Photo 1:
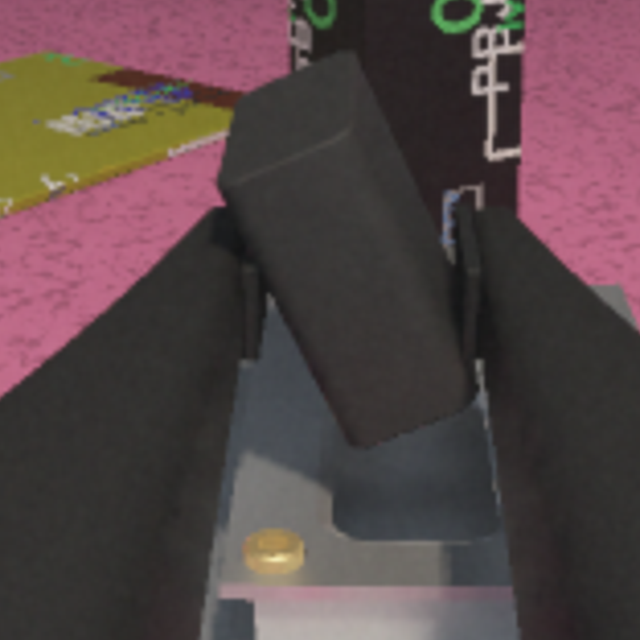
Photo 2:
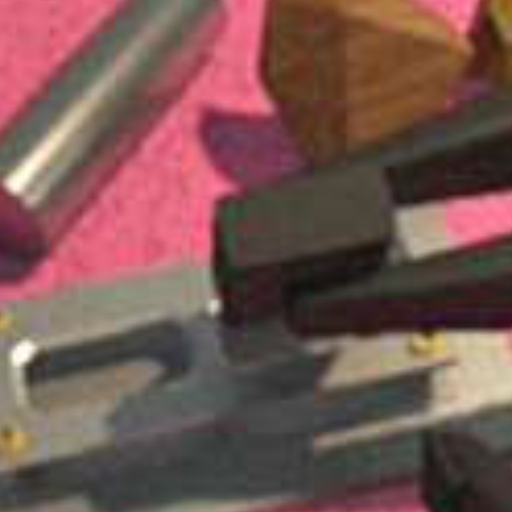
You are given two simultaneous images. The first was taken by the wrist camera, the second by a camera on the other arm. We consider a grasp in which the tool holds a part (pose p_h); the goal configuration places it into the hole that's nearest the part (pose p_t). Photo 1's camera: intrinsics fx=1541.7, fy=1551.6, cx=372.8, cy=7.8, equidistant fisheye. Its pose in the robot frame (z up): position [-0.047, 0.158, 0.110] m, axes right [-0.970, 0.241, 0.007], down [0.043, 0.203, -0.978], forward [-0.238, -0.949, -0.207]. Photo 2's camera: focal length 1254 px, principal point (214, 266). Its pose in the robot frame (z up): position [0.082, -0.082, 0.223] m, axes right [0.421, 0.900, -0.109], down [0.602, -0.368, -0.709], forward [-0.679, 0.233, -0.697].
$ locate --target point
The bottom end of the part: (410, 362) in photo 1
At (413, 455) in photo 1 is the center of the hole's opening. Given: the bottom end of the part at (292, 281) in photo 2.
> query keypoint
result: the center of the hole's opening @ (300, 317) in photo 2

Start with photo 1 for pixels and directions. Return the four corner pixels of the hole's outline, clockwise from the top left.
(336, 389), (481, 389), (505, 533), (331, 534)
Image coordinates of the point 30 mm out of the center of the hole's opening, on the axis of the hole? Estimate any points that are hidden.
(417, 226)
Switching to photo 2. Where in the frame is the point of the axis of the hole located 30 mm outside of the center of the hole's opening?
(291, 217)
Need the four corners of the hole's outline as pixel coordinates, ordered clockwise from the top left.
(210, 305), (368, 269), (394, 329), (228, 368)
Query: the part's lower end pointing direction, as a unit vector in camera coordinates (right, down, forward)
[-0.01, 0.37, 0.93]
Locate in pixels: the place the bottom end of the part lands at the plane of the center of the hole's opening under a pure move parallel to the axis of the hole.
(296, 320)
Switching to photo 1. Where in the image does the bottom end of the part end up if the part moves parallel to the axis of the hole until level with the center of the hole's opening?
(408, 451)
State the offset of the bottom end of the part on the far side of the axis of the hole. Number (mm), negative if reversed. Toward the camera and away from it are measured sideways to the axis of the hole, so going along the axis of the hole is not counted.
1.1
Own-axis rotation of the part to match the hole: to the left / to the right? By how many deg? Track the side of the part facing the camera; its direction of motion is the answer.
0.2 degrees right
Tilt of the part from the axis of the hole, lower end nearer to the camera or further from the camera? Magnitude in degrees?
2.8 degrees further
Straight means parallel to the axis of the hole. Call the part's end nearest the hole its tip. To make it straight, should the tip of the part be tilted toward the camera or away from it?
The tip should be tilted 2.8° toward the camera.
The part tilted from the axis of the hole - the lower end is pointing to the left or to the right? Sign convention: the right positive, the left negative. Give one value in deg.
24.4
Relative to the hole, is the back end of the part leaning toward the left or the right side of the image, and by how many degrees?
Toward the left side, 24.4 degrees
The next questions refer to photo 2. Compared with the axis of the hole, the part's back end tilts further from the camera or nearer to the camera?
Nearer
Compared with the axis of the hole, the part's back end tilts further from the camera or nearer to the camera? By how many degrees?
23.8 degrees nearer
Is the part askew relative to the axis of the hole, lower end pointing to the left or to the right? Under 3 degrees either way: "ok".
Left
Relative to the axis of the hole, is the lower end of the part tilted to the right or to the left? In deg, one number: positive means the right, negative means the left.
-5.9
